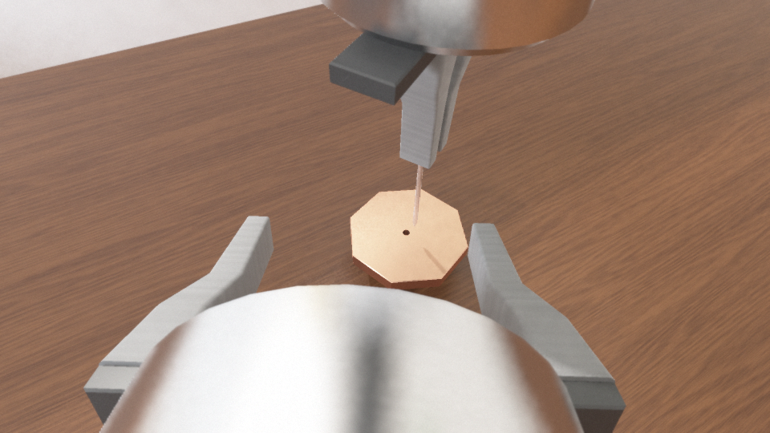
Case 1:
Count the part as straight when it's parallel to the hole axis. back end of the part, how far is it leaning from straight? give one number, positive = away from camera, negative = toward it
+2°
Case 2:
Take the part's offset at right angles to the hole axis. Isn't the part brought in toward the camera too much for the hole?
Yes
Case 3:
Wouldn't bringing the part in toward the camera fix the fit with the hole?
No
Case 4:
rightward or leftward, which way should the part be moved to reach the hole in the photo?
leftward
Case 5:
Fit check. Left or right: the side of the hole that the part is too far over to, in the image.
Right
